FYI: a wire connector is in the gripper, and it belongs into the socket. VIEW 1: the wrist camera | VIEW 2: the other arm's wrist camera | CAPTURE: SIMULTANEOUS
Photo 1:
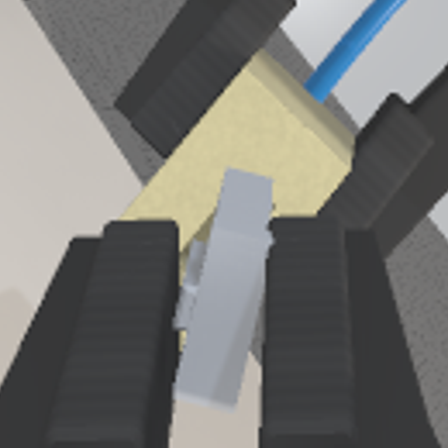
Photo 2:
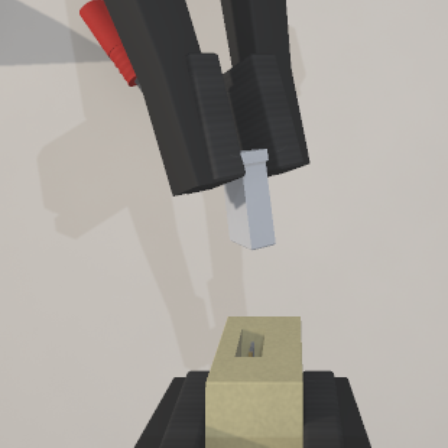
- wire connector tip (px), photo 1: (235, 233)
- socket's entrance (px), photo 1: (224, 233)
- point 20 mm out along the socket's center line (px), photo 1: (193, 296)
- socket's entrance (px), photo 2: (251, 342)
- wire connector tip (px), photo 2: (251, 243)
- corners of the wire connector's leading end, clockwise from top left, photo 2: (230, 241), (252, 236), (275, 245), (251, 251)
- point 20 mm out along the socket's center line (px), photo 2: (251, 235)
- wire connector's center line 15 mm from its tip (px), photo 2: (242, 159)
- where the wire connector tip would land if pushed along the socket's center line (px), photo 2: (251, 359)
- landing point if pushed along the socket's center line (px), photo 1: (259, 180)
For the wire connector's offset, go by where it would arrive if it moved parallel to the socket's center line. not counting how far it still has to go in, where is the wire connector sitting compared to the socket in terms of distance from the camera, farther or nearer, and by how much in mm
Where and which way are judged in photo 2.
nearer, 6.4 mm
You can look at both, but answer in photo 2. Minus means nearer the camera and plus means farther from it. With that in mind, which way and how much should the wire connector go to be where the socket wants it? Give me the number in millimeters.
+6.4 mm
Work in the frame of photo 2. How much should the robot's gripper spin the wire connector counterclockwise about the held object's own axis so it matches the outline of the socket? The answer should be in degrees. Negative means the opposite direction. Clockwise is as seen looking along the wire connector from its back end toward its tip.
-27
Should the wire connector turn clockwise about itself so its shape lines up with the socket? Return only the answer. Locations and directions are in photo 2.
yes
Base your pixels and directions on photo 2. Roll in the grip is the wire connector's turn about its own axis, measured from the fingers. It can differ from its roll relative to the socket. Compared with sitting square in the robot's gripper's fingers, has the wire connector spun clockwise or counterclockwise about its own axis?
clockwise
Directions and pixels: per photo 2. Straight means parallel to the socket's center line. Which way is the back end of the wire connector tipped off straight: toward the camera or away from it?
The back end is tipped away from the camera.
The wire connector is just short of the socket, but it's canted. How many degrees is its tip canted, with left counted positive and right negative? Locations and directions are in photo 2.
-7°
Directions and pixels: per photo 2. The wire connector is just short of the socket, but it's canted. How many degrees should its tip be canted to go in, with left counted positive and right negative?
+7°
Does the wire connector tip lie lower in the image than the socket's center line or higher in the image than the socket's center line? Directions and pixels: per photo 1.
higher
